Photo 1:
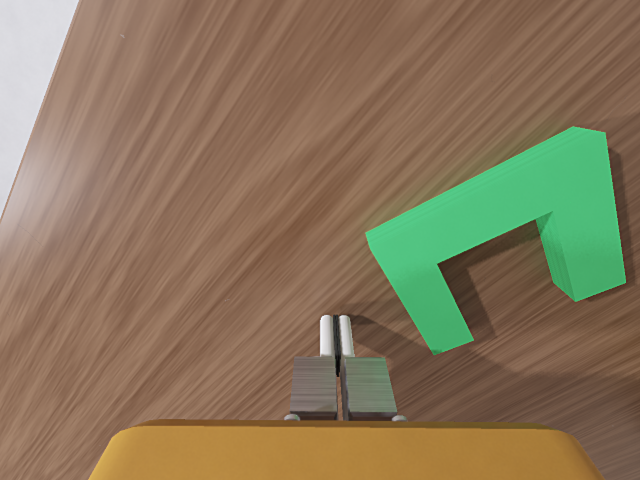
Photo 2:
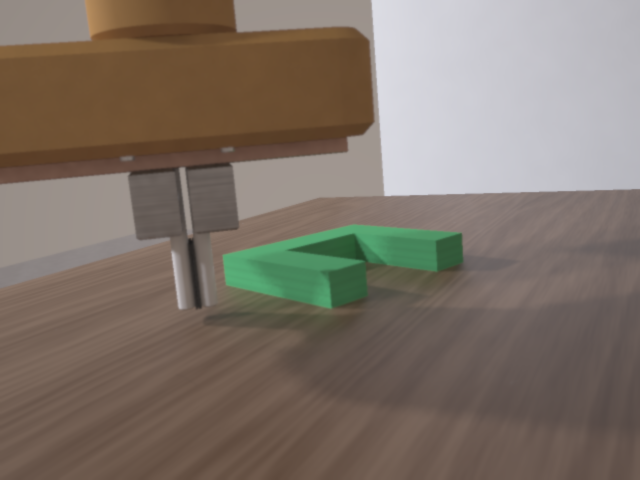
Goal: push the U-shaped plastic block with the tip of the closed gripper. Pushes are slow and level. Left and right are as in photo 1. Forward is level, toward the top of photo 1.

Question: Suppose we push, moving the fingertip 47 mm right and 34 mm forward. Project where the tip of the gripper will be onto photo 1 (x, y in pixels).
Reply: (437, 268)

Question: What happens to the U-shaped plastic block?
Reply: It slides along with almost no turn.

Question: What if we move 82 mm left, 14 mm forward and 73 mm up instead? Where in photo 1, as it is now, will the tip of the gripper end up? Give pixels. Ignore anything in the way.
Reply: (57, 473)

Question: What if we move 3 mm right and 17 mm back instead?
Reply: (340, 347)
